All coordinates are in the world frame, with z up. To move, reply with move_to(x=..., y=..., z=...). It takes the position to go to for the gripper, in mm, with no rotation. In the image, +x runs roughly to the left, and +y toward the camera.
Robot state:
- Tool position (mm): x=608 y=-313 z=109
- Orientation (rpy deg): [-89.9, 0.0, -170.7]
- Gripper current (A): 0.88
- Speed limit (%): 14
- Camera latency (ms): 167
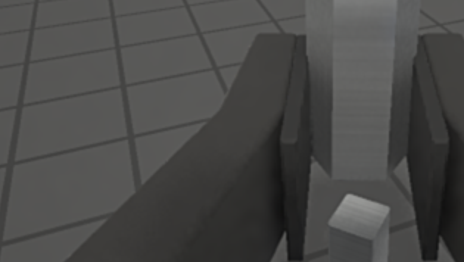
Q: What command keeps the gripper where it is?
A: move_to(x=608, y=-313, z=109)
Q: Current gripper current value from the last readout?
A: 0.88 A
